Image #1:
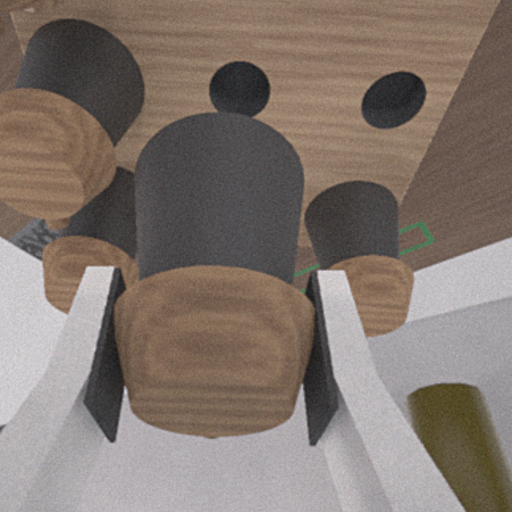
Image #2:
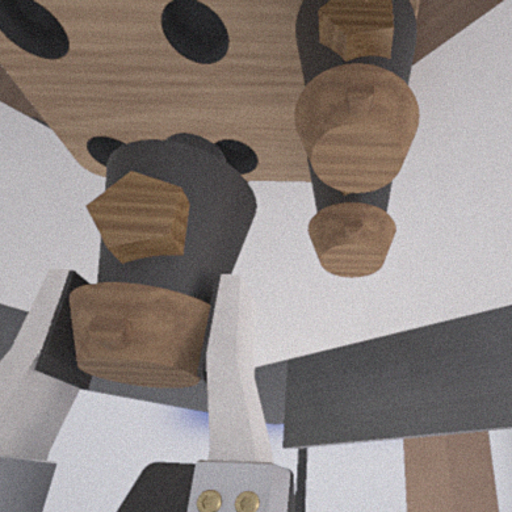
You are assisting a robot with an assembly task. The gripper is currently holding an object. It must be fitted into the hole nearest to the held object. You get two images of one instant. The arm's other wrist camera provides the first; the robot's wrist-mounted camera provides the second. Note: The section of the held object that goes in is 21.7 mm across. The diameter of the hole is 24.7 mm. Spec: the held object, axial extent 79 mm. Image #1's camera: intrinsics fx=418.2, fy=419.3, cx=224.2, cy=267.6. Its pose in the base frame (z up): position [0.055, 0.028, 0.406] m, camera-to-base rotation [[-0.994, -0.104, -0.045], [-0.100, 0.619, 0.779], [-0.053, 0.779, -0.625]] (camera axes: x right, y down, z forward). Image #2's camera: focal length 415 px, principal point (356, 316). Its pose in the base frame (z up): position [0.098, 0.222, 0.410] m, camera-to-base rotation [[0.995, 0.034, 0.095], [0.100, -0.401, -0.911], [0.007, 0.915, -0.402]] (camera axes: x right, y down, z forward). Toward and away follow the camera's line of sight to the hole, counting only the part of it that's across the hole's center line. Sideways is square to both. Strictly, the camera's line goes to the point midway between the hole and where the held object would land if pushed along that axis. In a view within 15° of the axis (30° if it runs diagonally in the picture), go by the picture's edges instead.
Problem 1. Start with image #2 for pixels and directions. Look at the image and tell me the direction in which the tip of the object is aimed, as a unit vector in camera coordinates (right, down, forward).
[0.03, -0.92, 0.40]
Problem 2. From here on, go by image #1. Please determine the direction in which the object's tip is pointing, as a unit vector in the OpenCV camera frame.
[0.01, -0.78, 0.63]
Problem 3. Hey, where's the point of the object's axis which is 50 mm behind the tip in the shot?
(216, 285)
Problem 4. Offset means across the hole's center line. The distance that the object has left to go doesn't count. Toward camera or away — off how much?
9 mm toward the camera.
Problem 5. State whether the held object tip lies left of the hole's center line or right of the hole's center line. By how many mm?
Left, 5 mm
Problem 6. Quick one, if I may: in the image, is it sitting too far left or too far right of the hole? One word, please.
left
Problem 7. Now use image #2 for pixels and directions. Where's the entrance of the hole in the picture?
(195, 33)
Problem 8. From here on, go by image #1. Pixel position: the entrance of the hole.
(239, 92)
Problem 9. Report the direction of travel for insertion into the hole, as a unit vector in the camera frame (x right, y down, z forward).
[0.05, -0.78, 0.63]
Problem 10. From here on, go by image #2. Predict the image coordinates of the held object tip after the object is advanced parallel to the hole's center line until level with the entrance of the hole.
(214, 56)
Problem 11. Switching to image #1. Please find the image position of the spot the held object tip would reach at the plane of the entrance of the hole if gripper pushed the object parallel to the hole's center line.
(228, 68)
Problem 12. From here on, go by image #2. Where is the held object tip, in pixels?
(195, 156)
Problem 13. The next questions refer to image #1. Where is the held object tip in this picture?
(220, 152)
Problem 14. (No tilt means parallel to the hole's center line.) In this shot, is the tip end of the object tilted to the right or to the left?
It's tilted to the left.
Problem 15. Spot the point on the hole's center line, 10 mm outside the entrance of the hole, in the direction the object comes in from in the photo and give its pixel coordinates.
(238, 105)
